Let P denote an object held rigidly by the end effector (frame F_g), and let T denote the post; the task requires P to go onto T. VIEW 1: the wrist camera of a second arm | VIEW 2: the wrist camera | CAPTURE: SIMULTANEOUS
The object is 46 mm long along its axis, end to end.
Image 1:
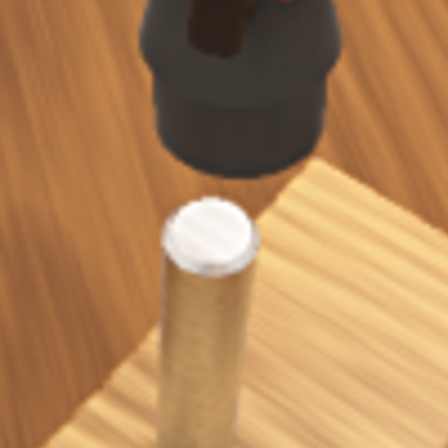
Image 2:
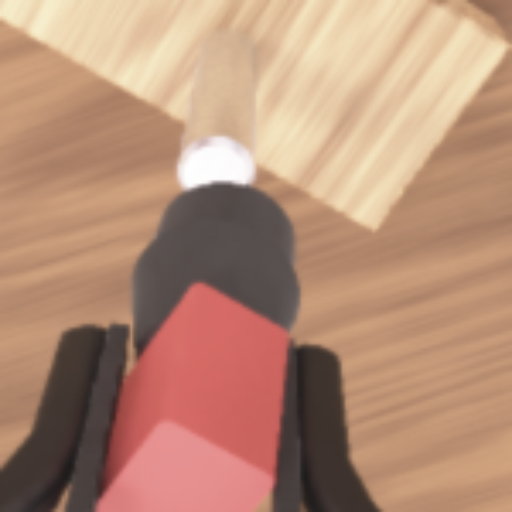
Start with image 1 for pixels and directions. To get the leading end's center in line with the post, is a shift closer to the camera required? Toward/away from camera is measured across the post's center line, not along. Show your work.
Image 1: leading end at [239, 119], post at [211, 230]
Image 2: leading end at [226, 240], post at [215, 174]
Let g be the gap along the axis, d the offset away from image 1's camera, and s the offset to the right in image 1
s ≈ 2.1 mm
In image 1 it looks 12.1 mm out along the axis: 0.6 g + 0.8 d - 0.01 s = 12.1
In image 2 it looks 2.3 mm across the axis (right is positive): -0.99 d - 0.12 s = 2.3
Solving: g = 23.6 mm, d = -2.6 mm
Answer: no

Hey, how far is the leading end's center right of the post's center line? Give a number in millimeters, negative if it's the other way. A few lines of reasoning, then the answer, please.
Leading end at [239, 119], post at [211, 230]
Gap along the axis ≈ 23.8 mm
Pushed straight on, it lands at [227, 249]
Its miss has a component of 17.4 px right
Scale that way ≈ 8.29 px/mm
Offset = 17.4 / 8.29 = 2.1 mm
Answer: 2.1

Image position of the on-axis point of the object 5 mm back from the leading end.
[239, 85]

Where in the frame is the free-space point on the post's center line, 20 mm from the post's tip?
[219, 122]

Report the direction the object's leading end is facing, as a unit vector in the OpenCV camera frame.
[0.07, 0.64, 0.77]

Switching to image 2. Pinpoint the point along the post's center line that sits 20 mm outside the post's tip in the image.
[208, 240]

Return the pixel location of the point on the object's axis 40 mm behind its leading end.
[178, 467]

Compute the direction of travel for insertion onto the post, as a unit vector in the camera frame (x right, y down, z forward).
[0.00, -0.32, 0.95]

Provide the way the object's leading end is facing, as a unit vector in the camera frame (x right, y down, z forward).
[0.08, -0.37, 0.93]

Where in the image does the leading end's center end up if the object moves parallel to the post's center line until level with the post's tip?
[232, 162]

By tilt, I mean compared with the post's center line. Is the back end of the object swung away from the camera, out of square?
Yes

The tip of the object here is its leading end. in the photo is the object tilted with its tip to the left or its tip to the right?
right
